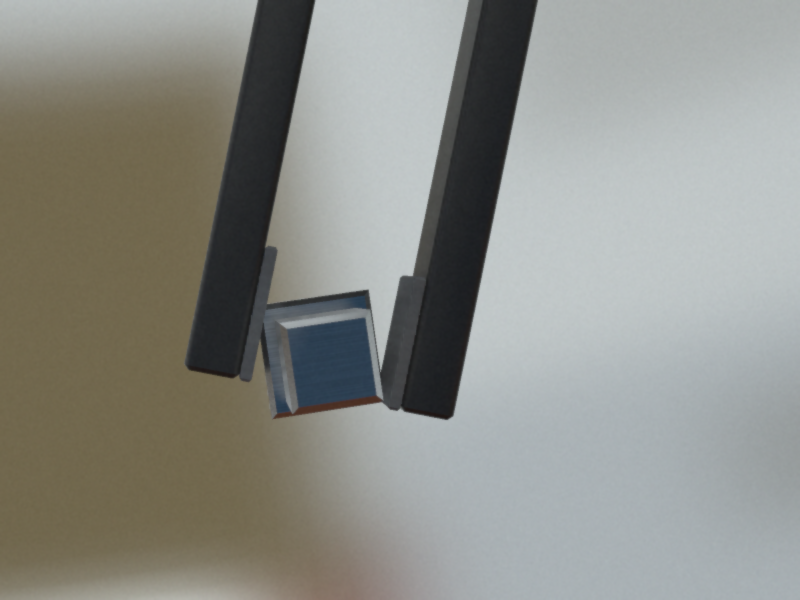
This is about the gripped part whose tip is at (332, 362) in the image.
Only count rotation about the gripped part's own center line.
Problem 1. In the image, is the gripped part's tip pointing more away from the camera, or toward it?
toward

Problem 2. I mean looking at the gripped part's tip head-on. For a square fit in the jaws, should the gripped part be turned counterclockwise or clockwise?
clockwise

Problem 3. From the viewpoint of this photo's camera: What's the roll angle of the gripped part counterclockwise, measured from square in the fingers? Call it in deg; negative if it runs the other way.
19.7

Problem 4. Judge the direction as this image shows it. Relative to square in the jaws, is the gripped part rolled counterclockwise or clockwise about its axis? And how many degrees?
counterclockwise, 19.7°
